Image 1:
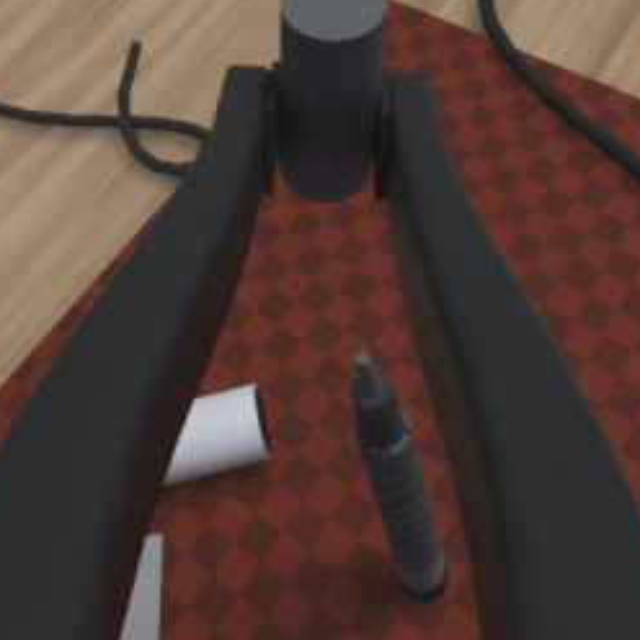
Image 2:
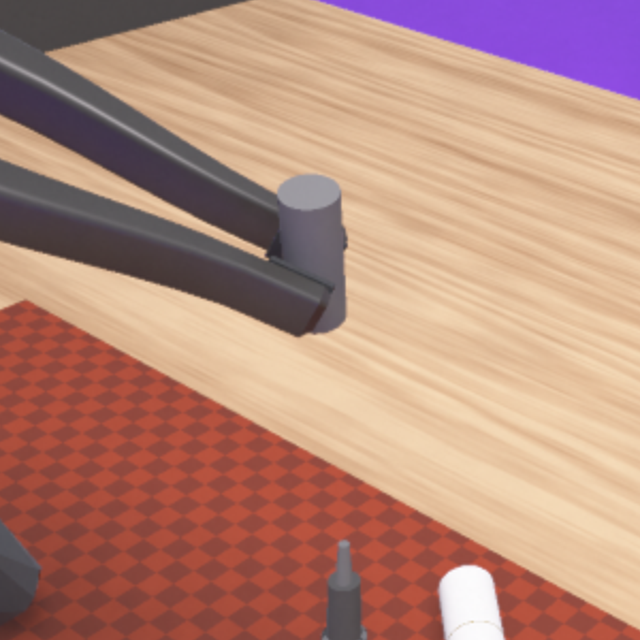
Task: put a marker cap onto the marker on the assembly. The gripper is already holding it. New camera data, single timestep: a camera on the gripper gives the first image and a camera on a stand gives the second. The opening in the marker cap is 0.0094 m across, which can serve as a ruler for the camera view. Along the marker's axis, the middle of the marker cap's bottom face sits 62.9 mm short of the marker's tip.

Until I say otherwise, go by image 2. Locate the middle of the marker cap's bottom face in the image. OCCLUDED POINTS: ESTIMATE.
(317,316)
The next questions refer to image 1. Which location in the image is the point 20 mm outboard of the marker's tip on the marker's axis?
(346,298)
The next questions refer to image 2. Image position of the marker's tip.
(343,543)
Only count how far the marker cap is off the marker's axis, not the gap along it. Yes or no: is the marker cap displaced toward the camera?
Yes
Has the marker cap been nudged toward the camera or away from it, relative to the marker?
Toward it
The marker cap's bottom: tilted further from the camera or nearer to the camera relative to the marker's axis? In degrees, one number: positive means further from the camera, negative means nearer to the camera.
10
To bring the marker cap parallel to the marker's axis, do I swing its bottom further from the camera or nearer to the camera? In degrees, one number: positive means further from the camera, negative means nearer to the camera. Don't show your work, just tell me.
-10
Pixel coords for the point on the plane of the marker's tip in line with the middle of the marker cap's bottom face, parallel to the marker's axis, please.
(320,552)
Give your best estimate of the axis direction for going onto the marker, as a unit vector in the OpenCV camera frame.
[-0.08, 0.89, 0.45]
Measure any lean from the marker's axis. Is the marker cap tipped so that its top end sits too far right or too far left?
left
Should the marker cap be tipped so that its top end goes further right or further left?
right
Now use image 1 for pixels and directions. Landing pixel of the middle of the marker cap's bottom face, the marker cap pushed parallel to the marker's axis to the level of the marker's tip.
(383,383)
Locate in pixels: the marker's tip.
(362,358)
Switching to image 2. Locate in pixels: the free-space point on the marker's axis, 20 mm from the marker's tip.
(343,473)
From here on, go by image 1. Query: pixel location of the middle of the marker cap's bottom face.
(325,165)
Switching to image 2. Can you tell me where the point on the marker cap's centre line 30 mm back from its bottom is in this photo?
(309,200)
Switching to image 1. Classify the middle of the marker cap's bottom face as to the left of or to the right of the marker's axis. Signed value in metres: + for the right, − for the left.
0.0023
